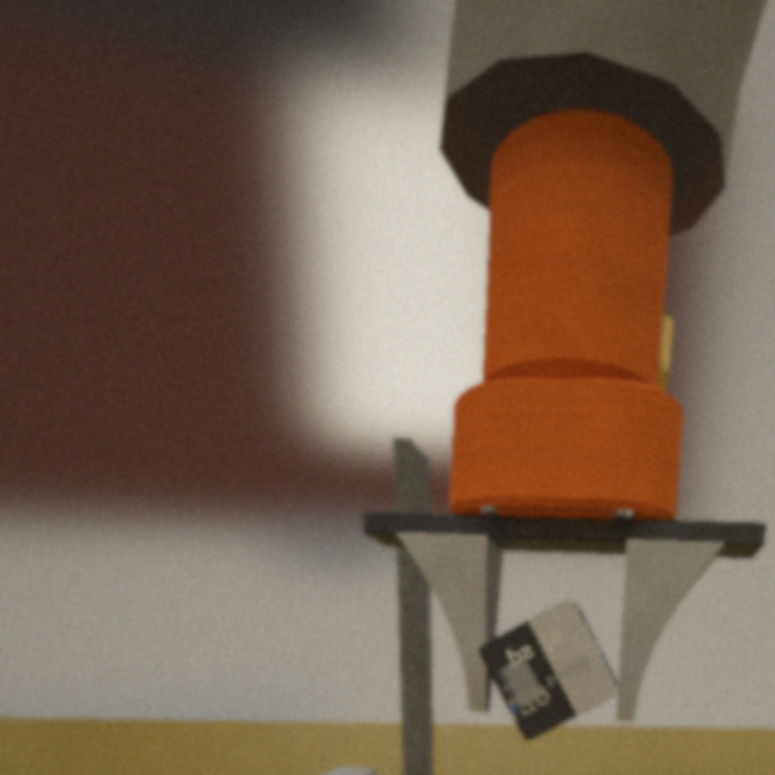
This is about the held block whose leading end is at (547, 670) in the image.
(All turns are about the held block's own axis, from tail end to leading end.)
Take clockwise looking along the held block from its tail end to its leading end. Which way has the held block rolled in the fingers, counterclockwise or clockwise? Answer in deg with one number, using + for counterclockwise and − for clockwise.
-30.8
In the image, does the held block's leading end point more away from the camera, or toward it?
toward
